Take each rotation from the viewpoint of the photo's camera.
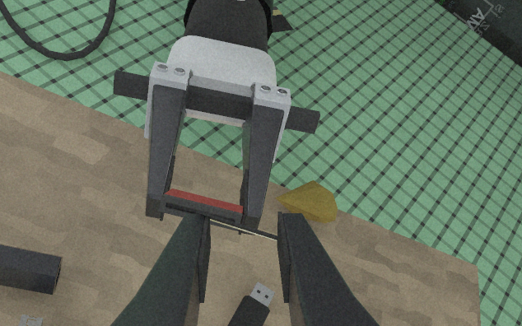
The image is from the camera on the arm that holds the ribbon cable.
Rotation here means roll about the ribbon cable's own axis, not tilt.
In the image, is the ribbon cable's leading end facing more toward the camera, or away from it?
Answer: away
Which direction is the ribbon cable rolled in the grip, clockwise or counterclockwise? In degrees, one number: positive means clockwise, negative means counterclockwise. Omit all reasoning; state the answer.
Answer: 18
